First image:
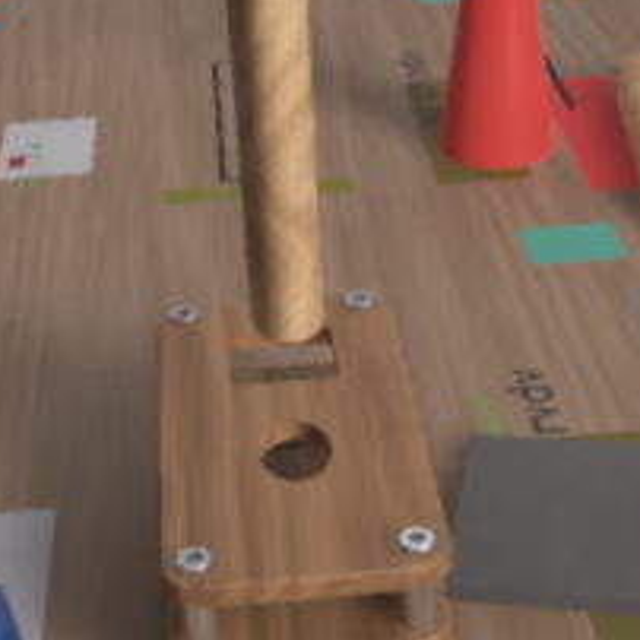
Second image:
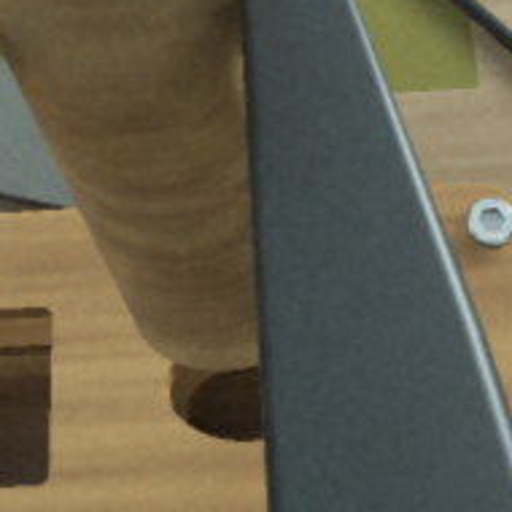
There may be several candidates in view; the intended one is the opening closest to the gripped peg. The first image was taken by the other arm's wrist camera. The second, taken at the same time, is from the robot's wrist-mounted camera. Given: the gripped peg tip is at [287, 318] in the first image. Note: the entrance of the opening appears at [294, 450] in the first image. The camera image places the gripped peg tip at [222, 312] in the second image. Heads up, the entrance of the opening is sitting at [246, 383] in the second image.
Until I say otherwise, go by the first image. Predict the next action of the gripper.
It's lined up and straight, so slide it straight in.

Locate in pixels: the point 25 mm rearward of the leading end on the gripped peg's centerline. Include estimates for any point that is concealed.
[277, 174]

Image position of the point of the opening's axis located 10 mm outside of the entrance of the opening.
[291, 399]

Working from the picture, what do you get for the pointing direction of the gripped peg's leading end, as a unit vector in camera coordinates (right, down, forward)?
[0.05, 0.84, 0.53]

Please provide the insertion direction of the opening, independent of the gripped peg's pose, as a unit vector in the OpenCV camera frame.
[0.05, 0.84, 0.53]

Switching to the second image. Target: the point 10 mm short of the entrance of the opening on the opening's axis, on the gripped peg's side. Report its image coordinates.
[238, 357]

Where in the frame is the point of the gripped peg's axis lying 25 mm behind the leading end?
[192, 225]

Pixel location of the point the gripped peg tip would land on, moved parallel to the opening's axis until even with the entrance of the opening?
[246, 382]

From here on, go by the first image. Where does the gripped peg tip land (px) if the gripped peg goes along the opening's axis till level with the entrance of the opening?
[295, 449]
